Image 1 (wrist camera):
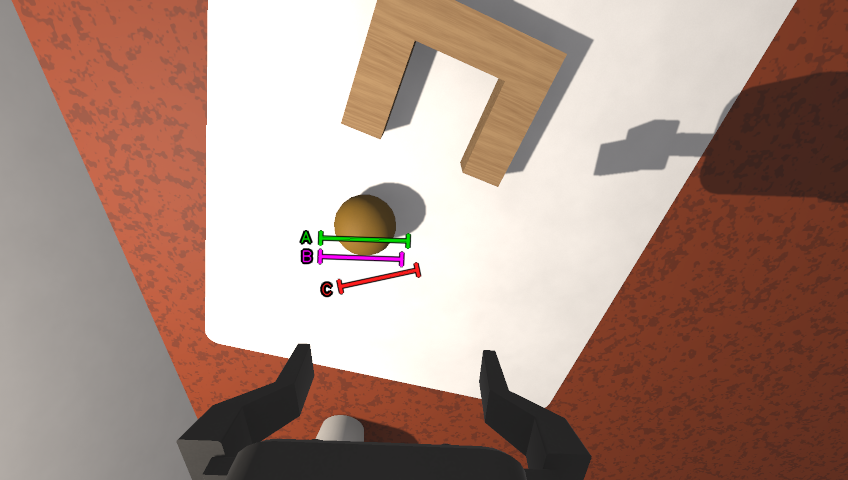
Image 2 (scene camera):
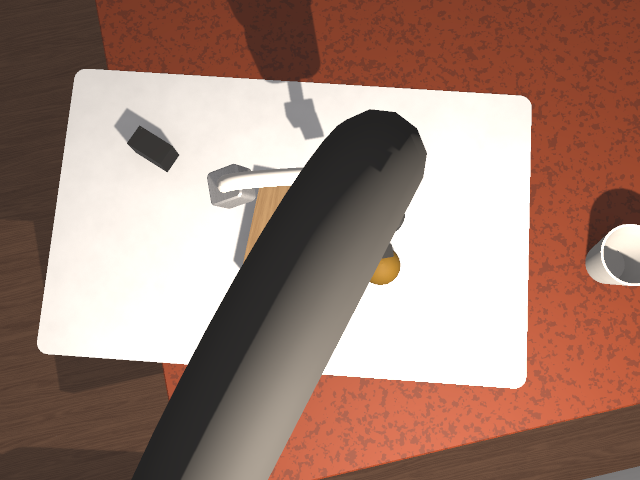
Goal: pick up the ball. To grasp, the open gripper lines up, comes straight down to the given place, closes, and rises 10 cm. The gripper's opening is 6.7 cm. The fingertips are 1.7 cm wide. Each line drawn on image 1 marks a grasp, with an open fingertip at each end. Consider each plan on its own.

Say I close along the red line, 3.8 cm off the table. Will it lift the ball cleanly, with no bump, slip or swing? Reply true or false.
false

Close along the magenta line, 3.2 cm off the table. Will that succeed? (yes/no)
no

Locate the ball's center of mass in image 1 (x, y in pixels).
(365, 225)
